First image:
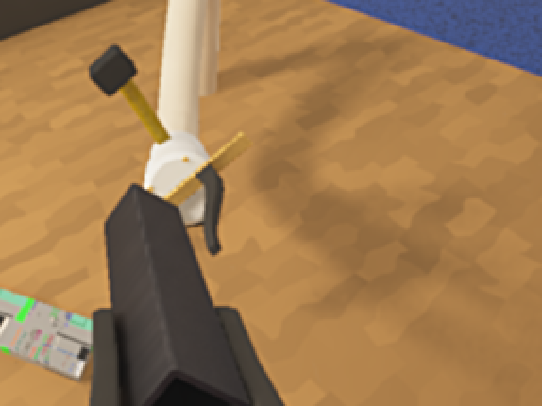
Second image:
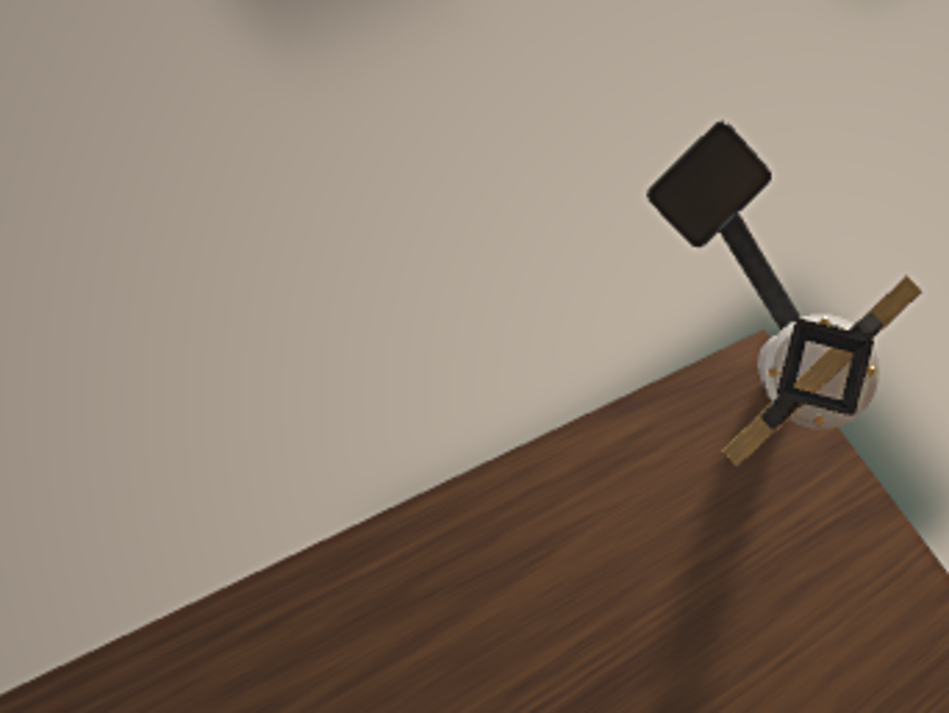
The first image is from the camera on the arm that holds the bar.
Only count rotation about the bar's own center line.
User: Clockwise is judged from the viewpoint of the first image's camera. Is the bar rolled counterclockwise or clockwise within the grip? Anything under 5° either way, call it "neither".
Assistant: Clockwise

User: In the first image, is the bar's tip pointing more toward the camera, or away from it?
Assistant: Away
